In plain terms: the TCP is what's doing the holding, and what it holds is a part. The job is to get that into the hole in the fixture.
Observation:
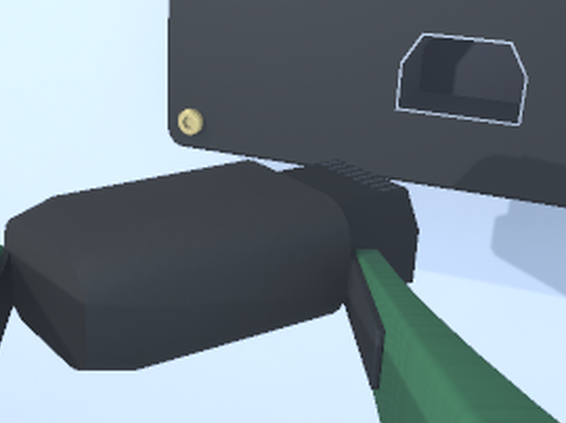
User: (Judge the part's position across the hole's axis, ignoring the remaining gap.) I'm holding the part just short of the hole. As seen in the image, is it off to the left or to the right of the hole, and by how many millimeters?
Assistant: To the left, 1.5 mm

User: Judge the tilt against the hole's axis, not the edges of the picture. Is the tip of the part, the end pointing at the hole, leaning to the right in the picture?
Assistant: Yes

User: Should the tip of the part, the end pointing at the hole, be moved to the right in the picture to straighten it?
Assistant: No

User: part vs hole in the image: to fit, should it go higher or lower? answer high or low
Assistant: high
